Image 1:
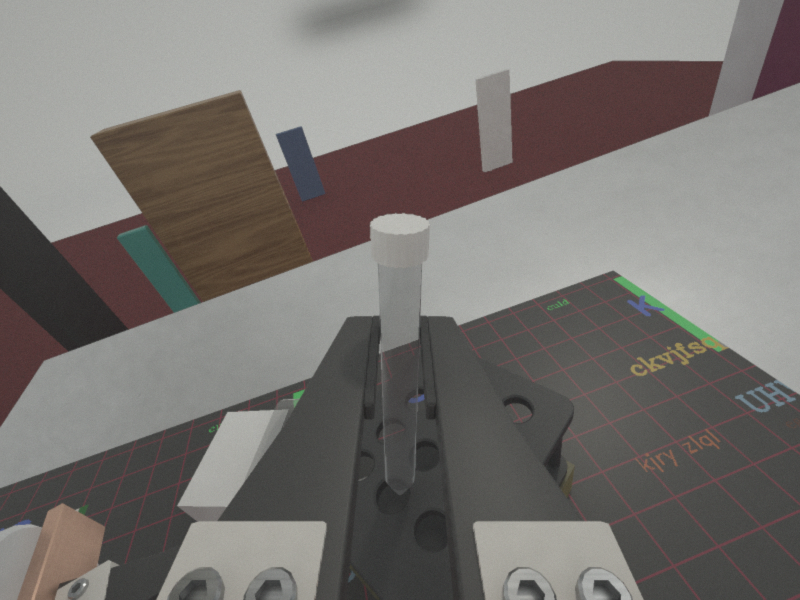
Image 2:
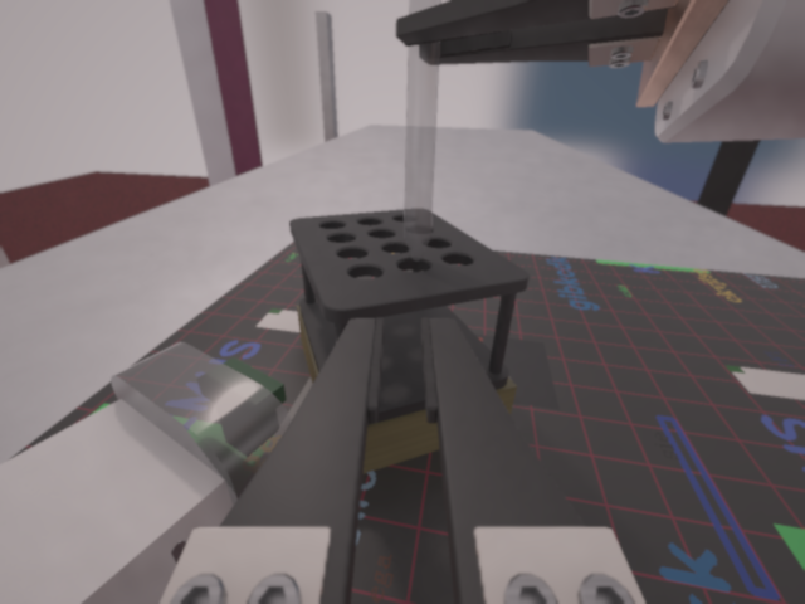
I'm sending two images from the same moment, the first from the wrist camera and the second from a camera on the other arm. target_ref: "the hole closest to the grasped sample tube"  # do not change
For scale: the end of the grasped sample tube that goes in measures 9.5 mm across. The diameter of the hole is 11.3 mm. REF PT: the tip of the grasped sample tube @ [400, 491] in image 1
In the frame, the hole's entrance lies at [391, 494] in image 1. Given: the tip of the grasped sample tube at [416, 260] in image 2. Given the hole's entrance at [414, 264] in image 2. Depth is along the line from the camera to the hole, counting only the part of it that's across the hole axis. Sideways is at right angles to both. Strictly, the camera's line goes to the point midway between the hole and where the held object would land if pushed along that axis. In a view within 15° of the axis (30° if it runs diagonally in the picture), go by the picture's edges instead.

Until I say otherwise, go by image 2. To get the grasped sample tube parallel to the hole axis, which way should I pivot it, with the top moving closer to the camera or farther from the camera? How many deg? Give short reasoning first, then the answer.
If it were straight, the grasped sample tube would be seen about 67° from end-on
It's seen about 81° from end-on
Its top leans 81 - 67 = 14° farther from the camera, so its leading end points closer to the camera
Answer: Closer, 14°
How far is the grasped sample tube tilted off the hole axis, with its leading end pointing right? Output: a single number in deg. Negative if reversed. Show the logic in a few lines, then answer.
Leading end at [416, 260]
50 mm back along its center line: [422, 100]
If it were straight, that would be at [424, 96]
The difference has a component of 1.8 px left
At about 3.37 px/mm, that's 1.8 / 3.37 = 0.5 mm
Its top leans asin(0.5 / 50) = 1° that way, so its leading end points right
Answer: 1
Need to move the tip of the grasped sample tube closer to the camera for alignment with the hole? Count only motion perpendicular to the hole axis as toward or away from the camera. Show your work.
Image 2: leading end at [416, 260], hole at [414, 264]
Image 1: leading end at [400, 491], hole at [391, 494]
Let g be the gap along the axis, d the offset away from image 2's camera, and s the offset to the right in image 2
s ≈ 0.8 mm
In image 2 it looks 1.5 mm out along the axis: 0.92 g + 0.4 d = 1.5
In image 1 it looks 2.8 mm across the axis (right is positive): 1.0 d - 0.06 s = 2.8
Solving: g = 0.4 mm, d = 2.8 mm
Answer: Yes
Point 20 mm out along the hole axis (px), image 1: [376, 463]
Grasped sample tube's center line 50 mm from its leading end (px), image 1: [400, 380]
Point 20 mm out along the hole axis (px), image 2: [416, 206]
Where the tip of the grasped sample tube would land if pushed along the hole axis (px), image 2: [416, 261]
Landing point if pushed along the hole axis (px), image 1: [400, 492]
